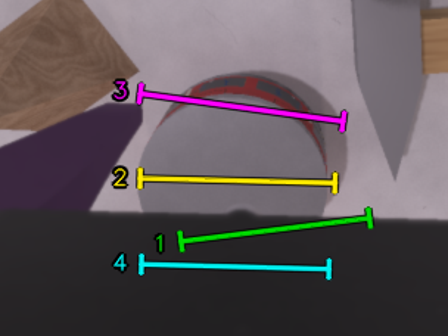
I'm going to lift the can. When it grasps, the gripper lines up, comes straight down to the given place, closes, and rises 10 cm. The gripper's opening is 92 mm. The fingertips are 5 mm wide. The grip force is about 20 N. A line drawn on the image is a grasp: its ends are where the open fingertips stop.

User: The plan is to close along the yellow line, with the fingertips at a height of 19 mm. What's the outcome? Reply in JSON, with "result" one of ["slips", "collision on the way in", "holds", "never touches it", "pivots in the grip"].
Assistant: {"result": "holds"}
